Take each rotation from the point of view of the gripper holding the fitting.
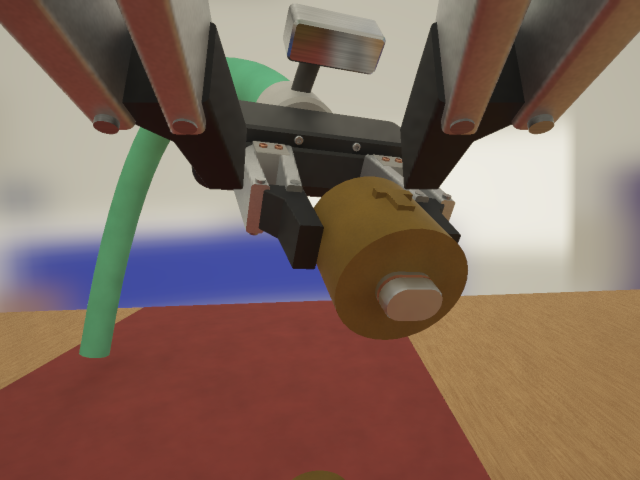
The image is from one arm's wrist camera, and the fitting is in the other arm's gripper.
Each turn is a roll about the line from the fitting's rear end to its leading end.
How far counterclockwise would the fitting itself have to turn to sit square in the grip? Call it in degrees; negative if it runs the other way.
0
